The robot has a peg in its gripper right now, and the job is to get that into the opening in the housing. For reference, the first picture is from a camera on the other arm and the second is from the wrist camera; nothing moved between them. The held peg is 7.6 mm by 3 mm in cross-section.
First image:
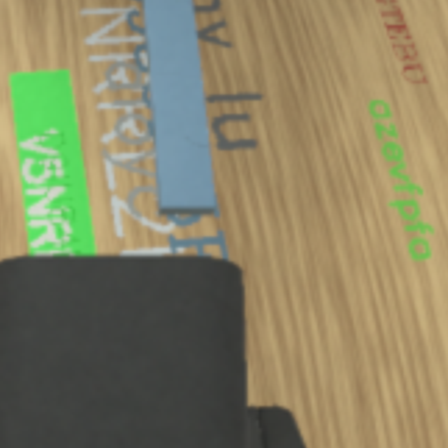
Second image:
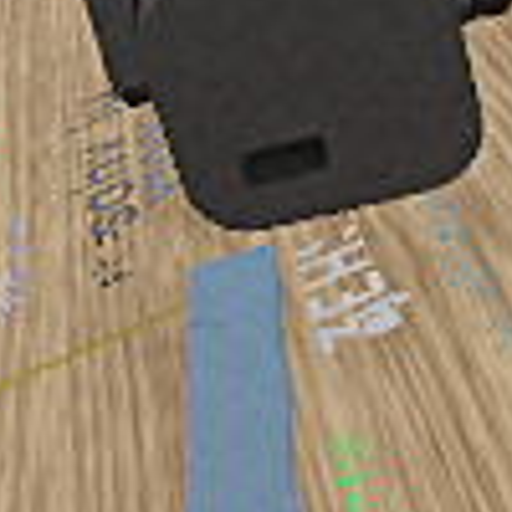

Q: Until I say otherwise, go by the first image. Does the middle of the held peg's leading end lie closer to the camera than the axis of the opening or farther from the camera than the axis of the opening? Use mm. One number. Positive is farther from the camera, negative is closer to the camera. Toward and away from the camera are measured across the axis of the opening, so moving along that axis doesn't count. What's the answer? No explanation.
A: +2

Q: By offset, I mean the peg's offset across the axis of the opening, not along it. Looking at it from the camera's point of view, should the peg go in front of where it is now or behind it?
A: front

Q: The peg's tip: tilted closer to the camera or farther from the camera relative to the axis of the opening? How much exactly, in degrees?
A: Closer, 0.1 degrees

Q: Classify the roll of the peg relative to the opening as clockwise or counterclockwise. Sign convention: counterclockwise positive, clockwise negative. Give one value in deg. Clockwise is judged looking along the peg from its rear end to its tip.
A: +3.7

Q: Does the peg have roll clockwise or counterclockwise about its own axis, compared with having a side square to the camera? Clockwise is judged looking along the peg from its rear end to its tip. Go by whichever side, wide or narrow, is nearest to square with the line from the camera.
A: Counterclockwise

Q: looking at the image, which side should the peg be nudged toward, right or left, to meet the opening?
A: left

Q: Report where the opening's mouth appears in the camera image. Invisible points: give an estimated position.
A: [150, 306]

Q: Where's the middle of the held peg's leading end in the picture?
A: [187, 211]

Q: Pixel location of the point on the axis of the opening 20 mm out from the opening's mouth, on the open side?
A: [148, 165]

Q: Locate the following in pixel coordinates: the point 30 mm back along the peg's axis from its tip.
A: [170, 31]

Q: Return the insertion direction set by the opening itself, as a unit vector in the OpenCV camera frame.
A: [-0.04, 0.93, -0.38]

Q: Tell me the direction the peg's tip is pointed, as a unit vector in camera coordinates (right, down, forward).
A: [0.00, 0.92, -0.38]

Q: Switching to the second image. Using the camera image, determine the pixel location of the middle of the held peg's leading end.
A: [233, 269]

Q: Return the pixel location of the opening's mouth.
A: [284, 161]

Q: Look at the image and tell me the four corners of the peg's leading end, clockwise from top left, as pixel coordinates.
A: [187, 268], [269, 242], [280, 270], [198, 295]

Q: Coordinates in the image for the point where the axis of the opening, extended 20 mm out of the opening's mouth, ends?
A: [287, 273]

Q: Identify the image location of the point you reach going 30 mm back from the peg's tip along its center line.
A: [242, 488]

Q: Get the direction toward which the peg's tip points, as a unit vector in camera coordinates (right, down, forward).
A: [0.08, -0.48, 0.87]

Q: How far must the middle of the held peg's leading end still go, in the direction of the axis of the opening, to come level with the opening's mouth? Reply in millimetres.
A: 14 mm

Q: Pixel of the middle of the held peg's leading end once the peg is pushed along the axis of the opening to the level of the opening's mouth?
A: [236, 192]

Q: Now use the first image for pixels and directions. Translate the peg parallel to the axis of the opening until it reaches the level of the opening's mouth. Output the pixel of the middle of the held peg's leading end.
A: [189, 310]

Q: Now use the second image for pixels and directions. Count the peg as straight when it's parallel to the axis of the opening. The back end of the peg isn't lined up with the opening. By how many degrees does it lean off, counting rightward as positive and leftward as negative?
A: +2.3°

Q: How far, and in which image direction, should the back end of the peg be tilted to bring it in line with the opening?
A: 2.3° to the left
